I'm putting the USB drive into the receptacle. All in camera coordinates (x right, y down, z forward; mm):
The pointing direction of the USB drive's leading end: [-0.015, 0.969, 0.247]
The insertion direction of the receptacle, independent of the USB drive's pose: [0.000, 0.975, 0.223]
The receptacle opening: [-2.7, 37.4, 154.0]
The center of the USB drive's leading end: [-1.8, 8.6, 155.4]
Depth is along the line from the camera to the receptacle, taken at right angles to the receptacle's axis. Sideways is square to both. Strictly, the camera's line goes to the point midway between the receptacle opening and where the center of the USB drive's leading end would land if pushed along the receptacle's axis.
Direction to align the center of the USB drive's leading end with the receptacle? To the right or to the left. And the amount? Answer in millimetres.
left, 0.9 mm

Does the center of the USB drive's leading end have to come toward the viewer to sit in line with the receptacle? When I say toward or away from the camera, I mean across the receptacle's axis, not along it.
yes

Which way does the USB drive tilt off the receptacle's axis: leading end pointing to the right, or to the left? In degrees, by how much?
left, 1 deg

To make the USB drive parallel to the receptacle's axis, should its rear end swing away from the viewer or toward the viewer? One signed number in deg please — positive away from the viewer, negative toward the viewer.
1
